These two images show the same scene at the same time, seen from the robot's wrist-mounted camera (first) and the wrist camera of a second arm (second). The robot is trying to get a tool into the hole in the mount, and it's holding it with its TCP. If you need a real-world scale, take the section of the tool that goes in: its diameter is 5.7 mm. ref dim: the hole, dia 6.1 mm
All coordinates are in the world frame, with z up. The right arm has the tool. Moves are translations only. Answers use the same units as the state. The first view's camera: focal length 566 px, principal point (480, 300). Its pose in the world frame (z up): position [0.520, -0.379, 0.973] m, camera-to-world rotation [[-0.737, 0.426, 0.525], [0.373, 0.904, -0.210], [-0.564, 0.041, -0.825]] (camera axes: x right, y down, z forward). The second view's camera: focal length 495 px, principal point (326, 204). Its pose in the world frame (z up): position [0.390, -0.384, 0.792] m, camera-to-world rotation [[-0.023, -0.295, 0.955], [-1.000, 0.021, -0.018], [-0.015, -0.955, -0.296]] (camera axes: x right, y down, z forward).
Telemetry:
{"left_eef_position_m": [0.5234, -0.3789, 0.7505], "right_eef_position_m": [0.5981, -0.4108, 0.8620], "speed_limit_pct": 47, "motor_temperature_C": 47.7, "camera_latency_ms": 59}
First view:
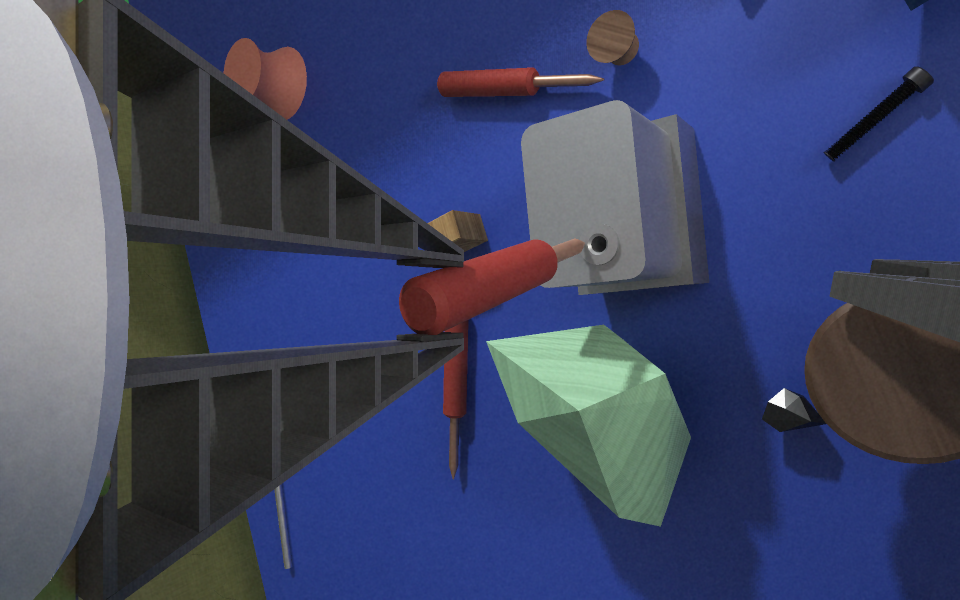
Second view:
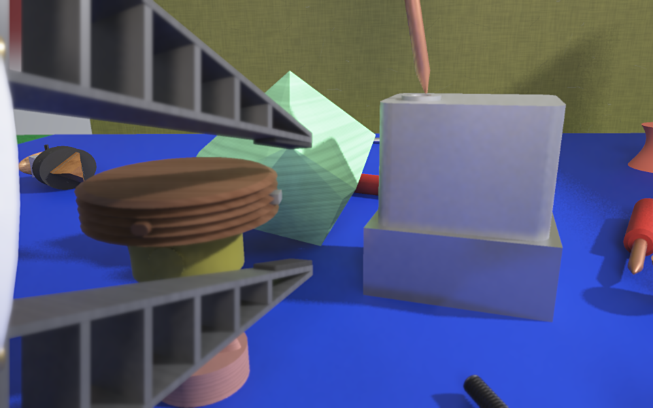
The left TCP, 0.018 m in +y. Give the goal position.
[0.5234, -0.3609, 0.7505]
